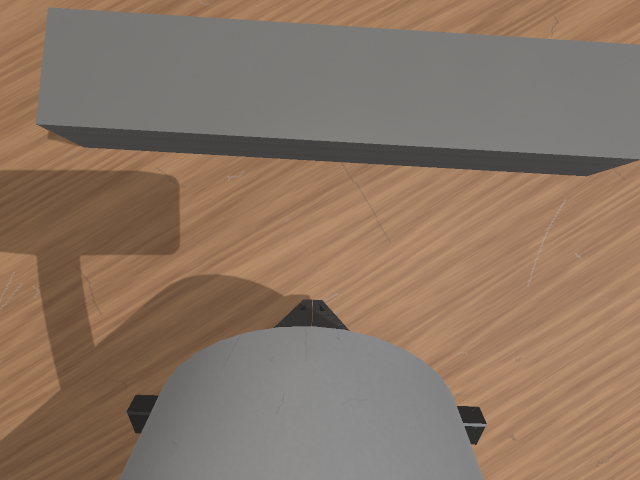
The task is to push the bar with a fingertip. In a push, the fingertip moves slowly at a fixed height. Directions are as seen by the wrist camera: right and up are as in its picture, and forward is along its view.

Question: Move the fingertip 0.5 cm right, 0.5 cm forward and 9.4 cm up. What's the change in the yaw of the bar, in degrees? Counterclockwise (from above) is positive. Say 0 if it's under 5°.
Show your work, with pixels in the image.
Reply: The push goes from (312, 311) to (323, 88).
In the image, it goes mostly up.
The center of mass is at (342, 99). Projected to the push's height, it's at (341, 107).
The push's line passes left of the center of mass.
Pushing up, left of the center of mass, turns it clockwise.
Answer: -14
